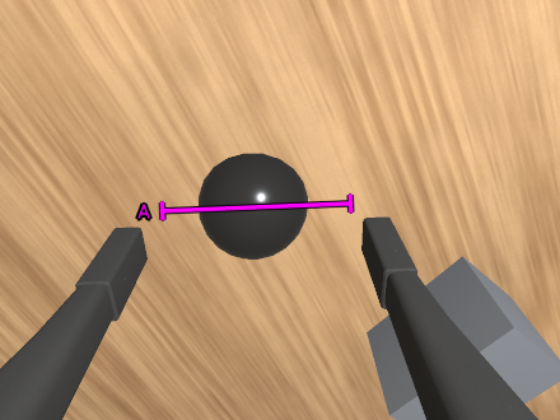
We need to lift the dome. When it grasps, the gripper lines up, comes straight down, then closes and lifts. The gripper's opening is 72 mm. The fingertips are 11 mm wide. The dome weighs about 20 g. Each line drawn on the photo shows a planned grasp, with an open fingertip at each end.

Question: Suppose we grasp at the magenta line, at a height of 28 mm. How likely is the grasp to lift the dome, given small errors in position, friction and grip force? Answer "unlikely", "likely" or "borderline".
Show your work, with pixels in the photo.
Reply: Open fingertips: [162, 211] and [350, 203]
Way in: clear.
Between the pads: nothing. They close 5 mm short of it.
Answer: unlikely
